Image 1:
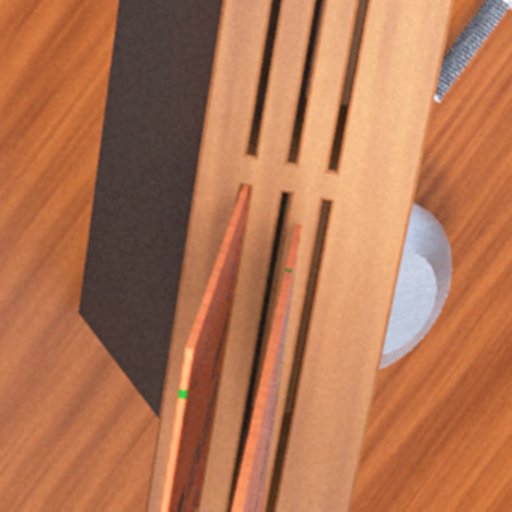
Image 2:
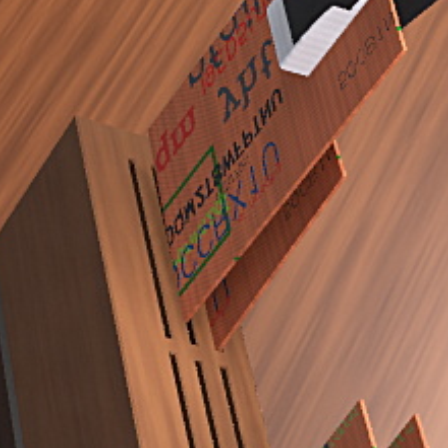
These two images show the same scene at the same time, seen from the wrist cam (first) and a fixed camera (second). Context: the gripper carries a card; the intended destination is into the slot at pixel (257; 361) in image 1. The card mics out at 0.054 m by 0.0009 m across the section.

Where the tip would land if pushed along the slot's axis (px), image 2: (157, 237)
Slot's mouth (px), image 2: (174, 252)

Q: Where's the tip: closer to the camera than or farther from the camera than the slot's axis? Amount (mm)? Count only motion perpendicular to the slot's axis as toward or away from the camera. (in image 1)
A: Farther, 3.1 mm

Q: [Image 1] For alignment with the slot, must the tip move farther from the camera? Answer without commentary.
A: No

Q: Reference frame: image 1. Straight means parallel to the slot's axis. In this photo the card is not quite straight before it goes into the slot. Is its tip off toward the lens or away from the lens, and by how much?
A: Away from the lens, 5°

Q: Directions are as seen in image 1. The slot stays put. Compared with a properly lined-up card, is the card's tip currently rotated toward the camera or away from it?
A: The tip is rotated 5° away from the camera.
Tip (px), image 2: (166, 223)
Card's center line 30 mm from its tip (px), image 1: (256, 494)
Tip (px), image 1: (274, 398)
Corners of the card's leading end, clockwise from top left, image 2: (148, 135), (151, 136), (186, 317), (182, 316)
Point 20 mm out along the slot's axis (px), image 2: (219, 187)
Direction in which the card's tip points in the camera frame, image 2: [-0.51, 0.67, 0.53]

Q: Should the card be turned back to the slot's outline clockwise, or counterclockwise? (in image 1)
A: clockwise

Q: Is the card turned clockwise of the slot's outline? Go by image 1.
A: No.

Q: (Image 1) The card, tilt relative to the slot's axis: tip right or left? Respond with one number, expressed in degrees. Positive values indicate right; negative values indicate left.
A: 0
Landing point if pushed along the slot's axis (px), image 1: (277, 384)
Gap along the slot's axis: 4.3 mm
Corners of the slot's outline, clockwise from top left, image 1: (280, 199), (289, 200), (235, 511), (226, 509)
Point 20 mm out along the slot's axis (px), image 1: (241, 428)
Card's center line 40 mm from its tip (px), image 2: (260, 102)
